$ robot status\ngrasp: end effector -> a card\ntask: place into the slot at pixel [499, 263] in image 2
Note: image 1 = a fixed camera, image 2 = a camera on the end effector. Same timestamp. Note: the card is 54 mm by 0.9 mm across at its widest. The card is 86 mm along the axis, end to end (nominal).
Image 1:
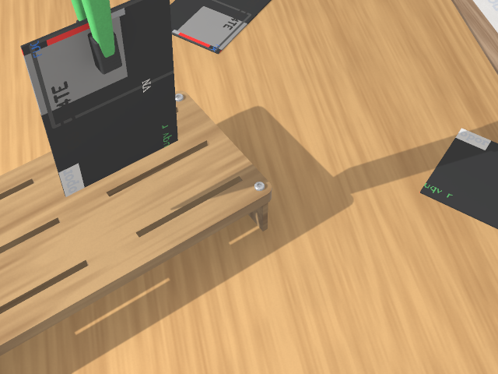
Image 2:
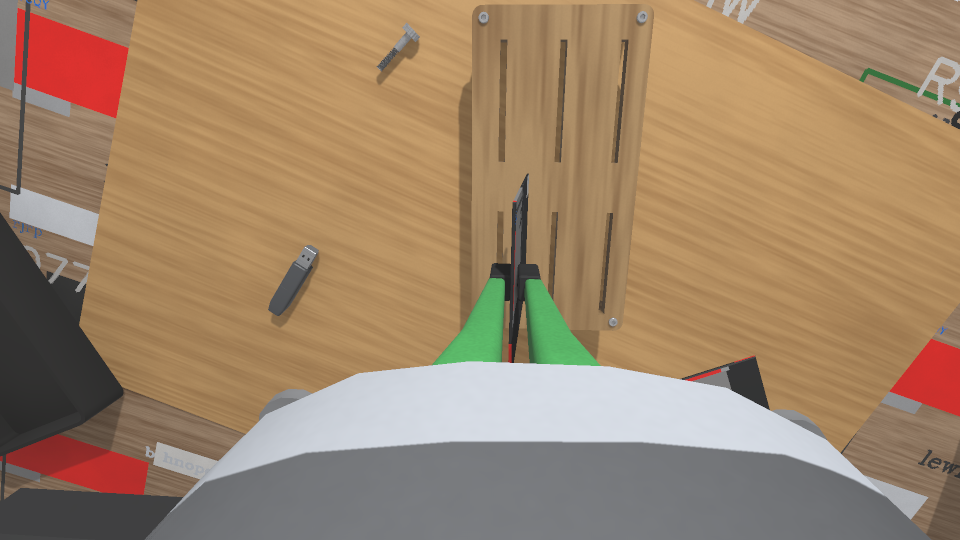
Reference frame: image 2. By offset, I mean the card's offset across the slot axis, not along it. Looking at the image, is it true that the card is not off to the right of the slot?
No
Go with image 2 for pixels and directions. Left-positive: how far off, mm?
-12 mm
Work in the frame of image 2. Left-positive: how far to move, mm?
12 mm
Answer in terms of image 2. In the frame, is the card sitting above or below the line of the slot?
Above
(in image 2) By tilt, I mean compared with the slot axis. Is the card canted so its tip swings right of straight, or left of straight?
Right
